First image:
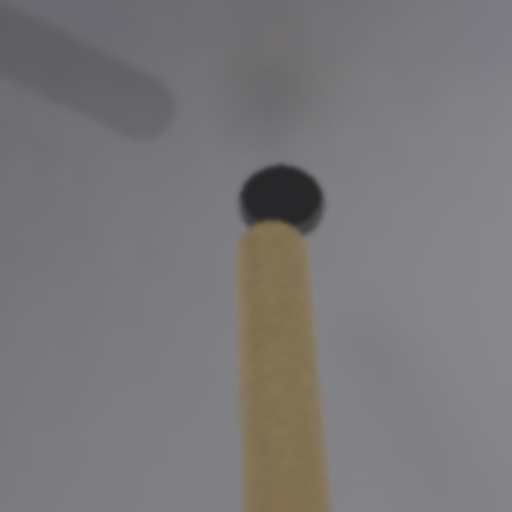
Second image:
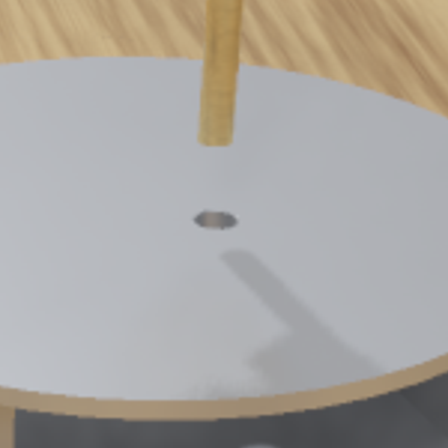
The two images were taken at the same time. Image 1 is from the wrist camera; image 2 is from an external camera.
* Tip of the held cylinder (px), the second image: (215, 141)
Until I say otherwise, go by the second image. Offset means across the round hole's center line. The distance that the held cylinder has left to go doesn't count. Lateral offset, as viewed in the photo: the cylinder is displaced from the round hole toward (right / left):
Left
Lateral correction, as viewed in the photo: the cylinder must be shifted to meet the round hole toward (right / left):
Right
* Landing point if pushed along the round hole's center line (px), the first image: (274, 178)
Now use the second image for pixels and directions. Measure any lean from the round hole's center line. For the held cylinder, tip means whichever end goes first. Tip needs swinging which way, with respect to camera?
Away from the camera.
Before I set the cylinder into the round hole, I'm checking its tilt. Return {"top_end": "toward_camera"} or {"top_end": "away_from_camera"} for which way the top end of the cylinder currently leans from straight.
{"top_end": "away_from_camera"}
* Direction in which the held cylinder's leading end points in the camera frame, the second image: [0.03, 0.88, 0.47]
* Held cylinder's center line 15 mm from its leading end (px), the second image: (222, 30)
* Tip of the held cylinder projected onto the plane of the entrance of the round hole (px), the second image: (209, 225)
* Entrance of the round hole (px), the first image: (281, 205)
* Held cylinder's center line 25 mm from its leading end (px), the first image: (284, 475)
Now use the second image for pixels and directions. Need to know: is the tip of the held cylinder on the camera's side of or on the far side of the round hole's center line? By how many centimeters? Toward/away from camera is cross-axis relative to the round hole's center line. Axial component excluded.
Camera's side, 0.19 cm
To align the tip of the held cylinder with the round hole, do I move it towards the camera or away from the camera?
Away
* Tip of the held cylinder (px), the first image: (271, 253)
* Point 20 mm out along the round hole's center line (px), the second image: (226, 80)
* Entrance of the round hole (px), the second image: (216, 219)
